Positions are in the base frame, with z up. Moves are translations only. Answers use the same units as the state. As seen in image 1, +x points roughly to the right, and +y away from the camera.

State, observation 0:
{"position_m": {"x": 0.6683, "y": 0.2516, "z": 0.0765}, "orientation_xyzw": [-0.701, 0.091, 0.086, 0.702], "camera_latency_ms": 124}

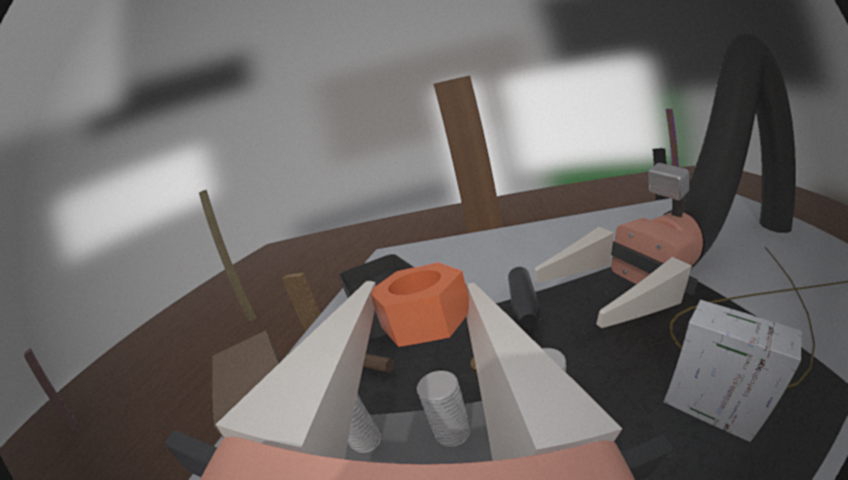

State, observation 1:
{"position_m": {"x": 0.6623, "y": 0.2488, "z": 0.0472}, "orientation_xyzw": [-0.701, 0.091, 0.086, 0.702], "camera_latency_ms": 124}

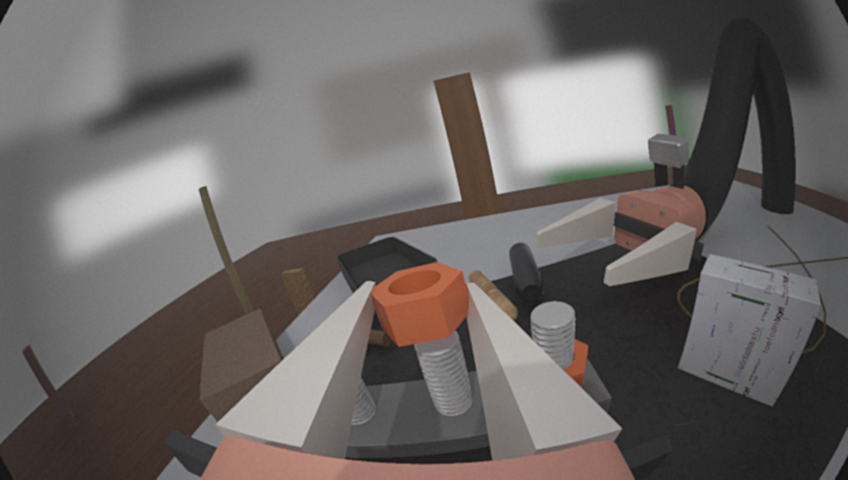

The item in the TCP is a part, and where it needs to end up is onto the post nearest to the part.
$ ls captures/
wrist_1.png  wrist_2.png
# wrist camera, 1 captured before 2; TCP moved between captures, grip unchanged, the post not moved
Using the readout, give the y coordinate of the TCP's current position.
0.2488 m
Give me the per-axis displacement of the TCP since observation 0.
{"x": -0.0060, "y": -0.0028, "z": -0.0293}
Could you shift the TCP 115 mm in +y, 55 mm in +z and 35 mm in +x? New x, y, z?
{"x": 0.6973, "y": 0.3638, "z": 0.1022}
